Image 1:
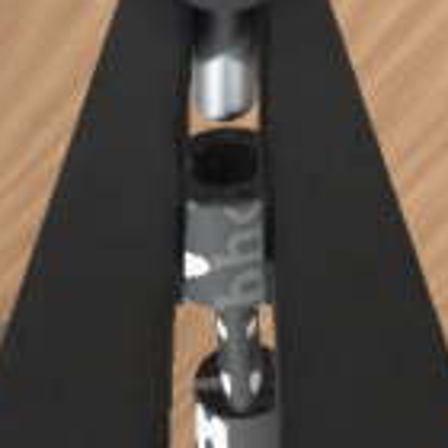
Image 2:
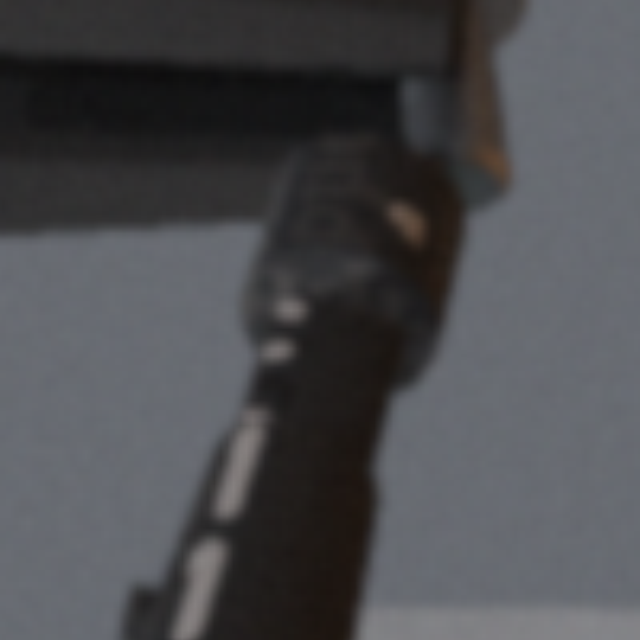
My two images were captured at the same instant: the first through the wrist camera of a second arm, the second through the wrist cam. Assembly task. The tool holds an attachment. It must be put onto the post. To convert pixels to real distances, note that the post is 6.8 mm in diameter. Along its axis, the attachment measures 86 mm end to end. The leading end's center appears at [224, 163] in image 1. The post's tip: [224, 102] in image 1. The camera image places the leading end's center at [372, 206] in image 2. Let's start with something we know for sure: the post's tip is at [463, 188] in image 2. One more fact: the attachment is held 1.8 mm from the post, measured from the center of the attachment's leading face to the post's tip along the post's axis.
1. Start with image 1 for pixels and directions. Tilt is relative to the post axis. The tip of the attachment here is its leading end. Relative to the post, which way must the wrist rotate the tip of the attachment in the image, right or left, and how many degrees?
Right, 4 degrees
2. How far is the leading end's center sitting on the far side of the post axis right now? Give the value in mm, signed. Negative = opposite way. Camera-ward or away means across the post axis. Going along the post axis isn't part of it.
-6
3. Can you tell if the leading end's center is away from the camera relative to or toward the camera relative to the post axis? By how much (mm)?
6 mm toward
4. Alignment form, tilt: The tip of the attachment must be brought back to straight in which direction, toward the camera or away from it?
The tip must be brought back 14° toward the camera.
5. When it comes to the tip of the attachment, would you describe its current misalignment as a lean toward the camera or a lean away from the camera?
Away
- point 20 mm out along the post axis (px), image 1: [224, 232]
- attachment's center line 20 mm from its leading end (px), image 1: [238, 333]
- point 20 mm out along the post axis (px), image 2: [492, 420]
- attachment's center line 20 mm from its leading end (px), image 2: [313, 416]
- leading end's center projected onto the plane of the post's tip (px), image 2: [371, 187]
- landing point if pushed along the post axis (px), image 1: [224, 151]
